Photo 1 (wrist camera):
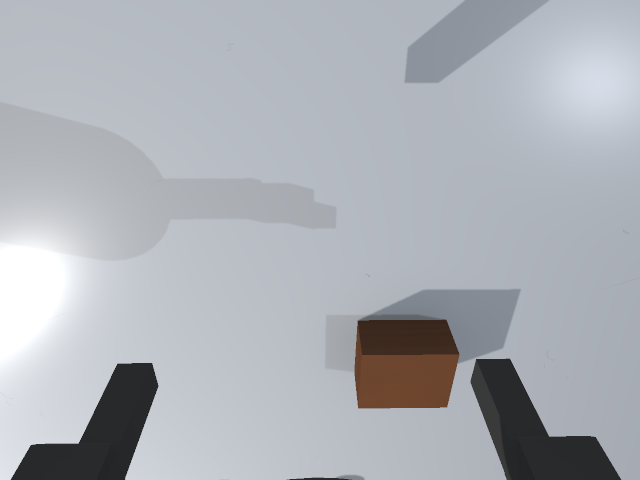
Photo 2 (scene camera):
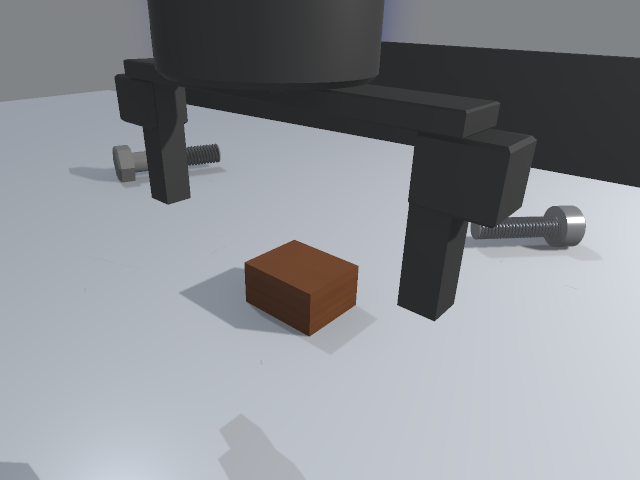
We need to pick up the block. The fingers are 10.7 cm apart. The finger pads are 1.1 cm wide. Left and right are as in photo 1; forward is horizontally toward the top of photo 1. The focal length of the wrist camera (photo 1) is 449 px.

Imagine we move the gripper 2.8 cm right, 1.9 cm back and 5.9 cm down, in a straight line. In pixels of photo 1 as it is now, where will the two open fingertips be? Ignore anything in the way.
[260, 304] and [485, 301]

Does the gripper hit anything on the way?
No.
